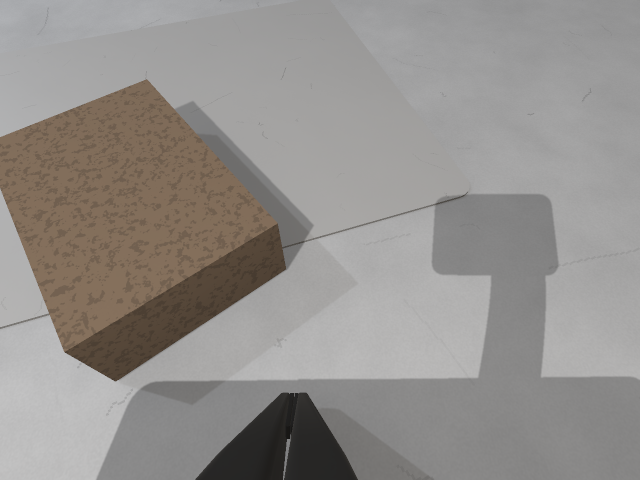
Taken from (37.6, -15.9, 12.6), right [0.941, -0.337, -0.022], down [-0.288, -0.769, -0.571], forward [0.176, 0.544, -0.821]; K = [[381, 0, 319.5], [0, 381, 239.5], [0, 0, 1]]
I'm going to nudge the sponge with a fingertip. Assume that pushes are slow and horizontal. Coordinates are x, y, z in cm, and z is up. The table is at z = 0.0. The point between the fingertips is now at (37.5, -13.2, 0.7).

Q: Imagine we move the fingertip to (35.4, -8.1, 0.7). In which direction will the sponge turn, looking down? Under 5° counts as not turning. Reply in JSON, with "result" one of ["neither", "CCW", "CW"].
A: {"result": "neither"}
